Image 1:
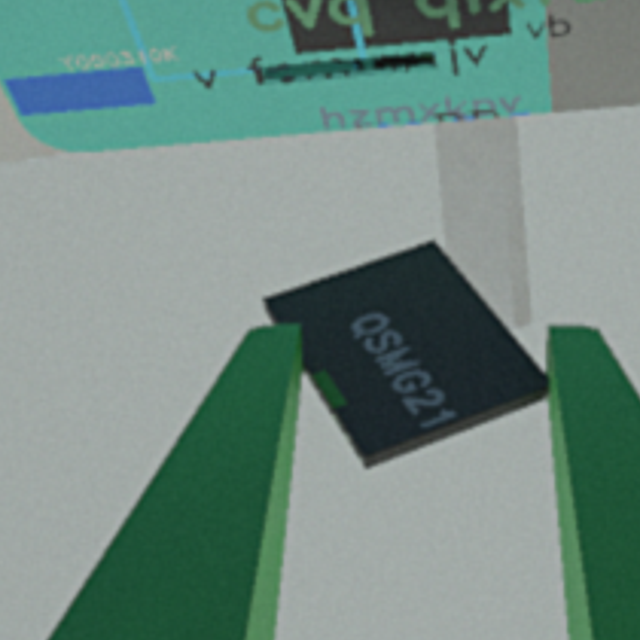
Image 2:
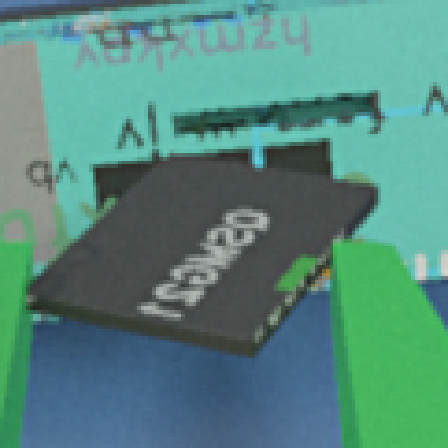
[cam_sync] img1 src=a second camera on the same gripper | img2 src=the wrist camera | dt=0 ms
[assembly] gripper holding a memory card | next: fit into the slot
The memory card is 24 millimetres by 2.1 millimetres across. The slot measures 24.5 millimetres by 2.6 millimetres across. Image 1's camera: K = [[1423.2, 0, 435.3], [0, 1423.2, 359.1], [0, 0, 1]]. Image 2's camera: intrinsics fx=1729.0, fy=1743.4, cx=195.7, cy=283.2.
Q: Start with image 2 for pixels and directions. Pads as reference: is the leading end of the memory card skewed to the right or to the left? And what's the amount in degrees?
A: right, 26 degrees
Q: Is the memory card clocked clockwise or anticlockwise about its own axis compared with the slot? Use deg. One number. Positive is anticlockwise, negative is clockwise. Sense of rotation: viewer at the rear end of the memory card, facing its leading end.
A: -7
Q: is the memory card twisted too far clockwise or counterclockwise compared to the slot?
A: clockwise
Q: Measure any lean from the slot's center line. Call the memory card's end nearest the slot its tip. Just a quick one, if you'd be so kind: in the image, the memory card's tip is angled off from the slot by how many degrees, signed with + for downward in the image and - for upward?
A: -14°
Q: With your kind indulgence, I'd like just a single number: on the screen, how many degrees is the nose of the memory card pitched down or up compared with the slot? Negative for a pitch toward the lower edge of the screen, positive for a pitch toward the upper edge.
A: +14°
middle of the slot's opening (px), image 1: (347, 68)
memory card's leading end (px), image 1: (350, 273)
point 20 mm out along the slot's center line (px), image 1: (343, 175)
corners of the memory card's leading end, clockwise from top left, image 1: (261, 297), (433, 238), (434, 251), (263, 309)
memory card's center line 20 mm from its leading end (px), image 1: (416, 364)
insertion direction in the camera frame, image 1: [-0.01, -0.83, 0.56]
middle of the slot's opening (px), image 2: (274, 115)
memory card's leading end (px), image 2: (273, 176)
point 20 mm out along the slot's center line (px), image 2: (280, 146)
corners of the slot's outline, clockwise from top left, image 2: (176, 116), (370, 94), (372, 115), (178, 136)
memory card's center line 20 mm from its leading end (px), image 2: (190, 264)
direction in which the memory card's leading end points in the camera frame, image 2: [0.44, -0.47, 0.77]
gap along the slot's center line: 36.5 mm
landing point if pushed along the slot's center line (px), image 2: (263, 114)
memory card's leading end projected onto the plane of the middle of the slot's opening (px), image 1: (356, 69)
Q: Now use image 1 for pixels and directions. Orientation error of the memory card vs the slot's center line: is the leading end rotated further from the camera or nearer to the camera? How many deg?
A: further, 18 degrees
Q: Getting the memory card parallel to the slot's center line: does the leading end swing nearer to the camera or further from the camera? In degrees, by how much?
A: nearer, 18 degrees
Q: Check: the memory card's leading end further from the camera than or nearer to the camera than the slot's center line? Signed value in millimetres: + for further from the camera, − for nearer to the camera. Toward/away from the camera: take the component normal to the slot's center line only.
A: 0.0
